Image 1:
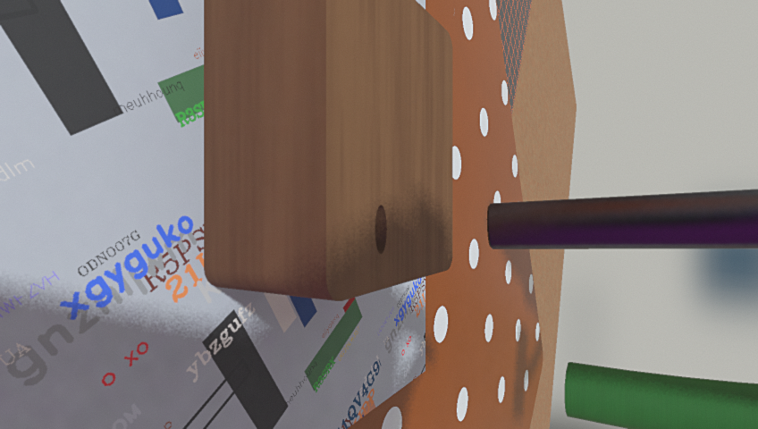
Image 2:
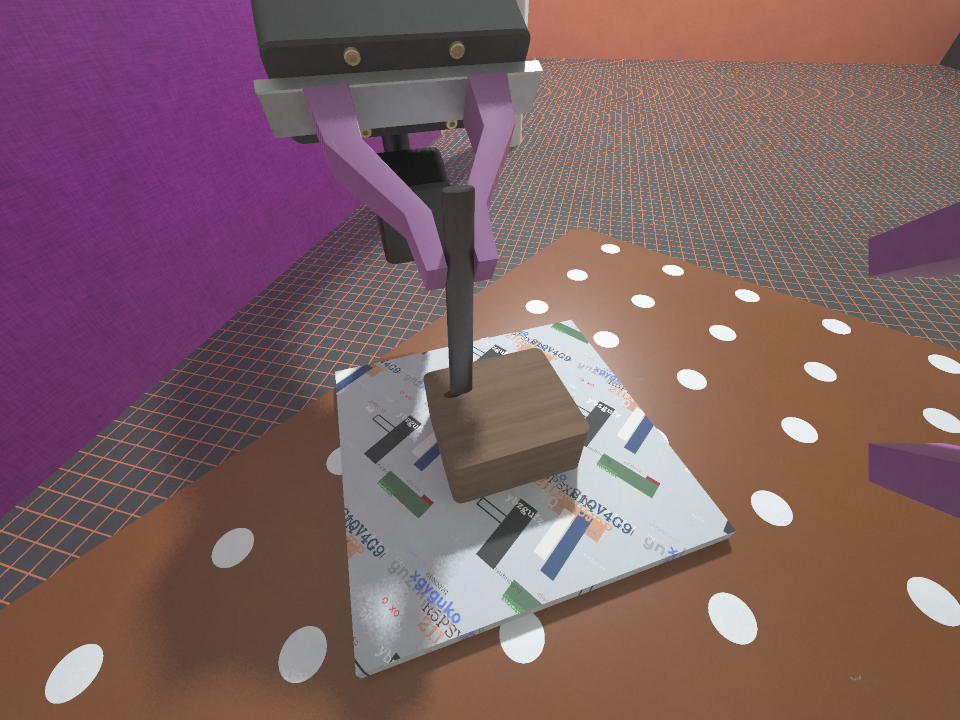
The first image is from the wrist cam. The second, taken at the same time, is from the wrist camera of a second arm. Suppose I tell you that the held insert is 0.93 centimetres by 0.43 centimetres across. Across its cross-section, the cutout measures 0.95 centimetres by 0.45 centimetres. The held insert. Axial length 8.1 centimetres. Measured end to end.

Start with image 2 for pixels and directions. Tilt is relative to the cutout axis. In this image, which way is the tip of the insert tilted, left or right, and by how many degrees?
Left, 2.3 degrees
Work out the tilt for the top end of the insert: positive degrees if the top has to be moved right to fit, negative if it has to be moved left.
-2.3°
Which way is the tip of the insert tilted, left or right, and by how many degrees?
Left, 2.3 degrees
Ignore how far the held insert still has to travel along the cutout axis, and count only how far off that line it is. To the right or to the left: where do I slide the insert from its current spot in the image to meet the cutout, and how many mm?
To the left, 3.3 mm
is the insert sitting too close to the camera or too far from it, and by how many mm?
too close to the camera, 13.8 mm
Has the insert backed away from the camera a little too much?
No
